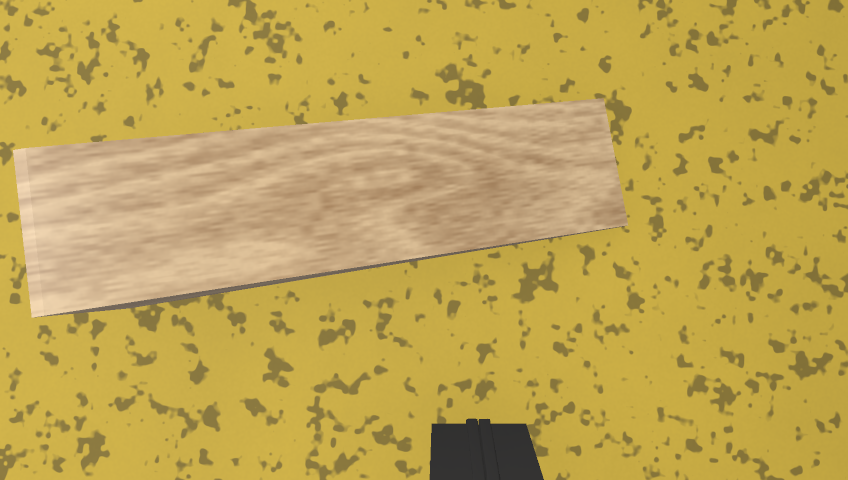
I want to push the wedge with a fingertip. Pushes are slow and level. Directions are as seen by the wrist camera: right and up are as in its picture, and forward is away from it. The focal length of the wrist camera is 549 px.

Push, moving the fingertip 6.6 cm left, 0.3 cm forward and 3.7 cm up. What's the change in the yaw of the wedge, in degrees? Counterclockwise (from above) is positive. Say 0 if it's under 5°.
-16
